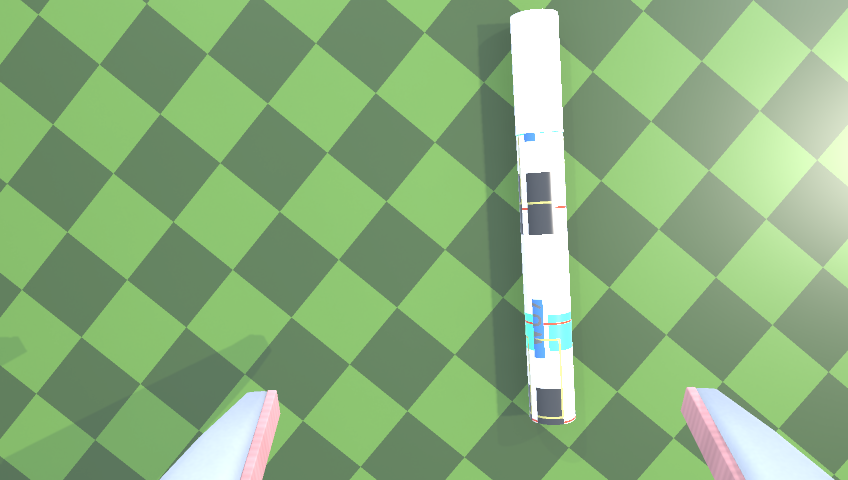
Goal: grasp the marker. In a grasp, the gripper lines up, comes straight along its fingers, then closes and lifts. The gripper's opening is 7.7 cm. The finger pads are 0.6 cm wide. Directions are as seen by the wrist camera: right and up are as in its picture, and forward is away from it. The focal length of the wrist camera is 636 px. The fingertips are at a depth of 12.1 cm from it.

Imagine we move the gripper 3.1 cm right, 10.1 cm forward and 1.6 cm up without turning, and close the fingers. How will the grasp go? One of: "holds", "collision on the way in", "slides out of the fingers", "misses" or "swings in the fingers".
holds
